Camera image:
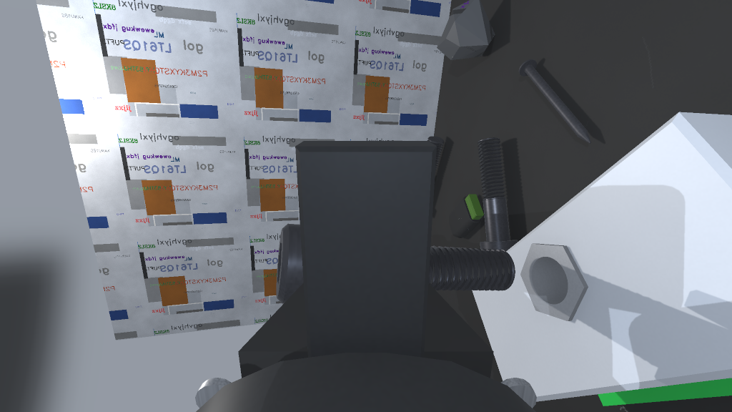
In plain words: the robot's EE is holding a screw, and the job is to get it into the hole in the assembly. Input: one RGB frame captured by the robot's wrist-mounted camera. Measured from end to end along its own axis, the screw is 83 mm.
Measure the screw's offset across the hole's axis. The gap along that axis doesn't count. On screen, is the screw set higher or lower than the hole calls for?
higher
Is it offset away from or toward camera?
Away
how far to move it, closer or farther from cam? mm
closer, 10 mm
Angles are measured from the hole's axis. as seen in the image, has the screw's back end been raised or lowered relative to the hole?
it's been raised.
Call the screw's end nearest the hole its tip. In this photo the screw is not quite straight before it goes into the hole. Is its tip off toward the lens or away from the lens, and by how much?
Away from the lens, 3°
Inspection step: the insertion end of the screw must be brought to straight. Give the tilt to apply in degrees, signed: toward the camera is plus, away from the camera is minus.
3°
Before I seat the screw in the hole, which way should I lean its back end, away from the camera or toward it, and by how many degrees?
Away from the camera, by 3 degrees.
